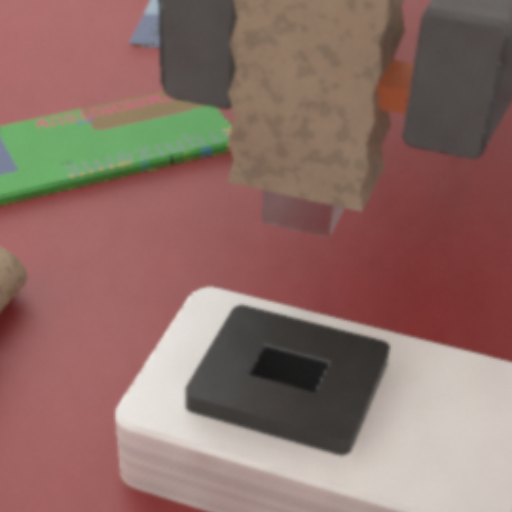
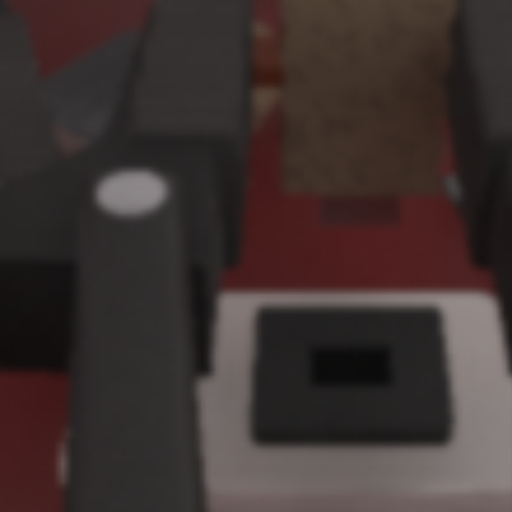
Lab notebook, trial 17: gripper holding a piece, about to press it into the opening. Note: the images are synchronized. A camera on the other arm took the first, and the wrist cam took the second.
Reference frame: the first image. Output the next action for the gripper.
It's lined up and straight, so push it straight in.
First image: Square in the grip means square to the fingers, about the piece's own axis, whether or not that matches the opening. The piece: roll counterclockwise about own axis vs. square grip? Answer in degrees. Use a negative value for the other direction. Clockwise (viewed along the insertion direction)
0
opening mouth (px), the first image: (289, 367)
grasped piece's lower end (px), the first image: (302, 218)
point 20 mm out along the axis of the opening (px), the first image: (300, 244)
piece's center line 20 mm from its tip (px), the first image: (316, 54)
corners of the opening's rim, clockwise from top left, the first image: (265, 344), (329, 361), (314, 391), (249, 373)
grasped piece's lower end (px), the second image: (358, 210)
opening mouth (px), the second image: (350, 364)
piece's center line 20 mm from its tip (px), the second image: (364, 46)
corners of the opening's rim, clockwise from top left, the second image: (311, 345), (388, 345), (391, 384), (311, 384)
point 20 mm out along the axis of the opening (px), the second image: (356, 237)
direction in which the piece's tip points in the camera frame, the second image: [0.01, 0.85, 0.53]
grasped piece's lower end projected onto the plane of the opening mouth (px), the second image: (350, 364)
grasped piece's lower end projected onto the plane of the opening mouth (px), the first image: (289, 367)
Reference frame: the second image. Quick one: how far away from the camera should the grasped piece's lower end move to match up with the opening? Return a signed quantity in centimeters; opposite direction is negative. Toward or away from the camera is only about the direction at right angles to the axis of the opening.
0.0
